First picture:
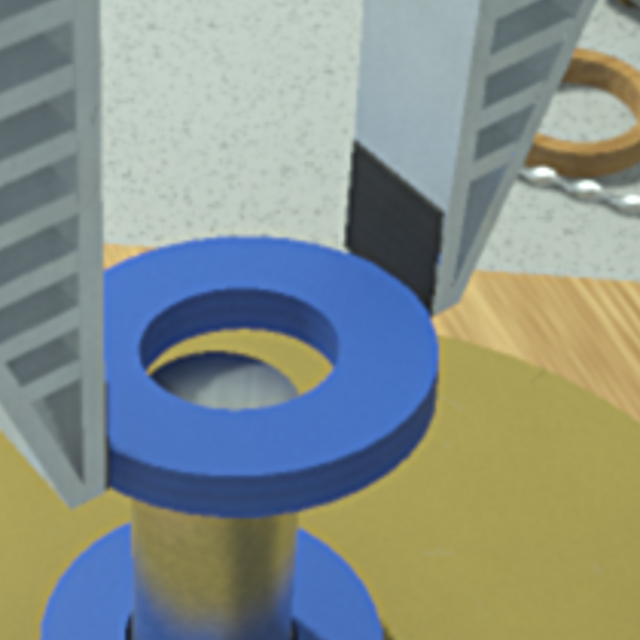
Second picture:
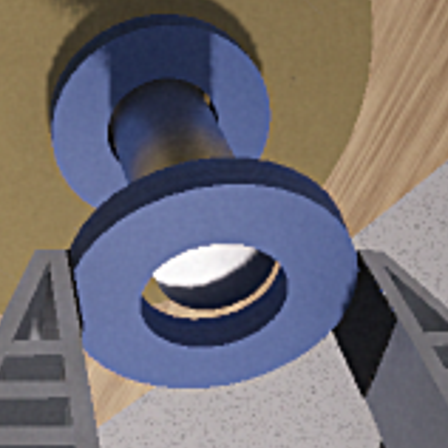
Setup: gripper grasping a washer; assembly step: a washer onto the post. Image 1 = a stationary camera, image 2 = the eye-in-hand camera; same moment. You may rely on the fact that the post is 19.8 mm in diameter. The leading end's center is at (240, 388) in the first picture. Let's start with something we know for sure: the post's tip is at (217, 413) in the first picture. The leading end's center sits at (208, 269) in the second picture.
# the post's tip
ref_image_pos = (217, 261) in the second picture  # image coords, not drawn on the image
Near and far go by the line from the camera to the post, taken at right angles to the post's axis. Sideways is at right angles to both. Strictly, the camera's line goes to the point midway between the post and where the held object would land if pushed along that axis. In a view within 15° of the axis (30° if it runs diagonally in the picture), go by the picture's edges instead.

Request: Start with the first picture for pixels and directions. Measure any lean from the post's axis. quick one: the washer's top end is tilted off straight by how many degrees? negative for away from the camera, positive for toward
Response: -8.2°

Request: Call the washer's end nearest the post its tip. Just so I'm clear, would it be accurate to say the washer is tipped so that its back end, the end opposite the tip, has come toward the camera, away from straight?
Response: No

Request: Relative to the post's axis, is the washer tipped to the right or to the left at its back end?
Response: Left

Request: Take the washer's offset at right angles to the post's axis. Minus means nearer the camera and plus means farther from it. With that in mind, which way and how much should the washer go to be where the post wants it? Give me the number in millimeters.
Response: -0.7 mm

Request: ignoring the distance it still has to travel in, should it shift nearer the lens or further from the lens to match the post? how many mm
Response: nearer the lens, 0.7 mm

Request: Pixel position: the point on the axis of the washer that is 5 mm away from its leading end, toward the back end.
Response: (239, 353)

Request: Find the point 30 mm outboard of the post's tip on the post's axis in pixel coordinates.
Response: (222, 213)

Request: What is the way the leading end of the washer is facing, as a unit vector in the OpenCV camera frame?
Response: [0.06, 0.82, 0.57]

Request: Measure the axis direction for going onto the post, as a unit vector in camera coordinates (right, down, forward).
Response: [0.01, 0.73, 0.69]

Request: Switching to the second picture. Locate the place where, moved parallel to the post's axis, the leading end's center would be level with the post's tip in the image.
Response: (203, 256)

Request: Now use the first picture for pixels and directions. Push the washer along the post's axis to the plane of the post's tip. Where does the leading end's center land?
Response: (239, 409)
